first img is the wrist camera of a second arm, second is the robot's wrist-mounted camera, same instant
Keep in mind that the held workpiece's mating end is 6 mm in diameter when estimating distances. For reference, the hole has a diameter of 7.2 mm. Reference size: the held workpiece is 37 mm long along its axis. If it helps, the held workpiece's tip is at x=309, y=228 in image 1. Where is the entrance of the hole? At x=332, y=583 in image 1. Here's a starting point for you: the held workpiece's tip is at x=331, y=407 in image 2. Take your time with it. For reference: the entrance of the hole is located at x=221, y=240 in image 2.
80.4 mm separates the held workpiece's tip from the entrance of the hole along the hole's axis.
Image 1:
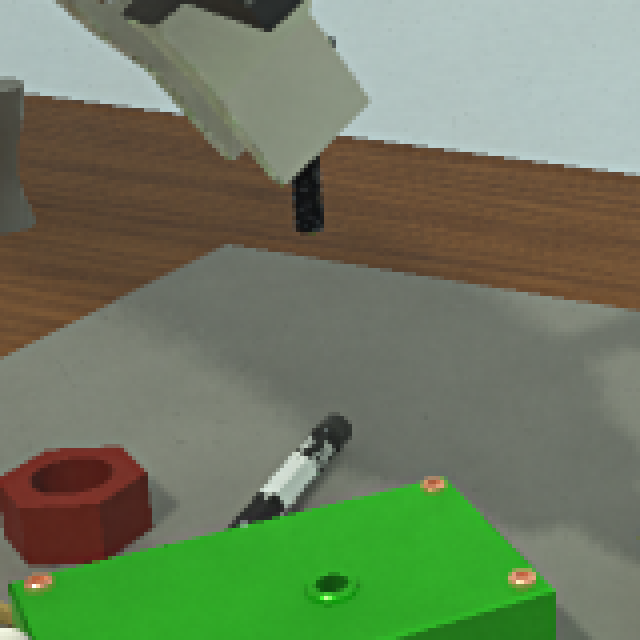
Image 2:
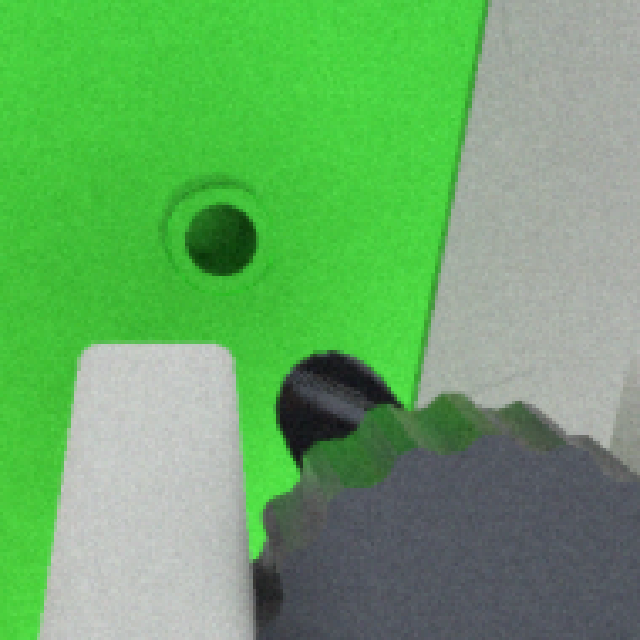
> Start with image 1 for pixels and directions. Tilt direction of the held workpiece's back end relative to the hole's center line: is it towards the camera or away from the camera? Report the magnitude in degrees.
0°
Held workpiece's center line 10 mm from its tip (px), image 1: x=306, y=179
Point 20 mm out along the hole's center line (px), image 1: x=326, y=501
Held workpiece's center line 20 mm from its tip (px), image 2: x=399, y=517
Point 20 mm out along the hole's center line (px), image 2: x=237, y=264
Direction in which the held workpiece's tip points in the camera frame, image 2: [0.02, 0.03, 1.00]
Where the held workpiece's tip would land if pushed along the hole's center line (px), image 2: x=223, y=240
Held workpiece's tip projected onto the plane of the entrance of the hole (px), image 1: x=332, y=583

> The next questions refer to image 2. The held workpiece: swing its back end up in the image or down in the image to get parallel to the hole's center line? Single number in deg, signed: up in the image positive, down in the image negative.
1
